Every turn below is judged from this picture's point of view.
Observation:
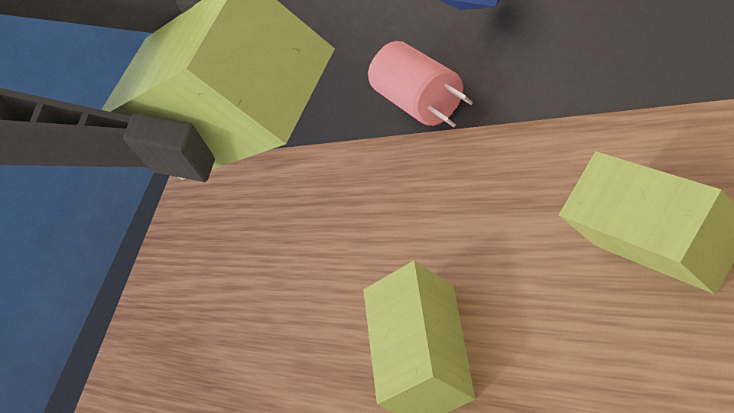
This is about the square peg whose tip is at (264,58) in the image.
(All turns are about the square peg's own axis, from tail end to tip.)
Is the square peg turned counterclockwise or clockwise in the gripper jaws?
clockwise
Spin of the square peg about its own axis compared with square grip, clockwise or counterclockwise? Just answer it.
clockwise
